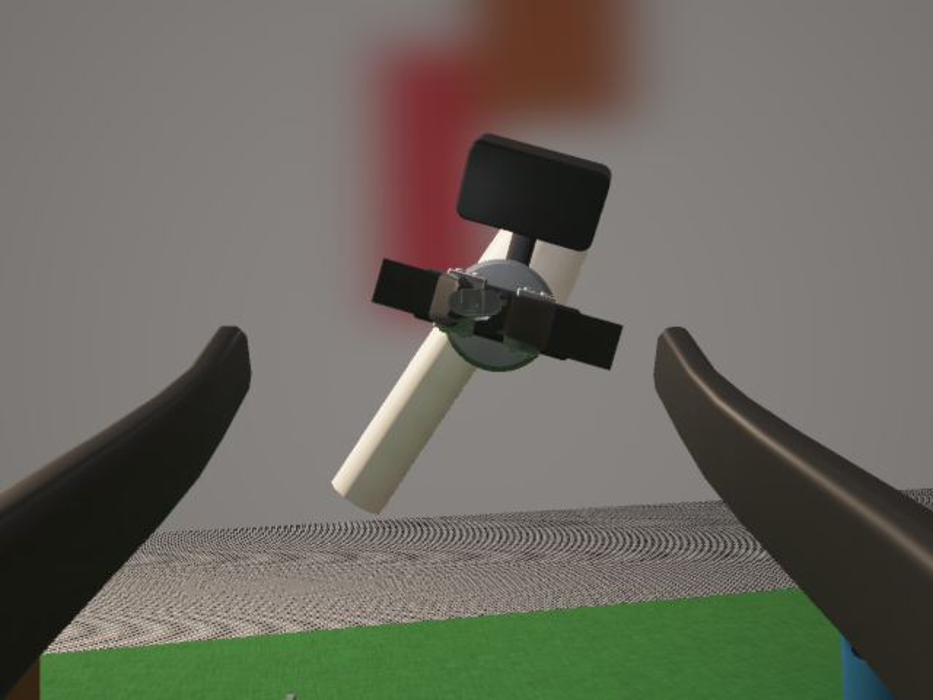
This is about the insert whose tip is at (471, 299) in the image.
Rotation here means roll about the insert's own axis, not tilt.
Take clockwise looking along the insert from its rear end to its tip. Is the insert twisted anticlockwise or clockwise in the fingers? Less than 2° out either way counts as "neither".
Clockwise
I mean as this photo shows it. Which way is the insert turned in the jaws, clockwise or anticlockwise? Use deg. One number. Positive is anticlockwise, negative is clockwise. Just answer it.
17
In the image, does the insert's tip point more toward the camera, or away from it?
Toward
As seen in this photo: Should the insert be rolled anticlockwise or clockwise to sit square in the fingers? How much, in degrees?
17° clockwise
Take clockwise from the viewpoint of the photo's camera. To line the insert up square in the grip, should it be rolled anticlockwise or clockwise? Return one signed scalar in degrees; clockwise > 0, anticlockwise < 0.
17
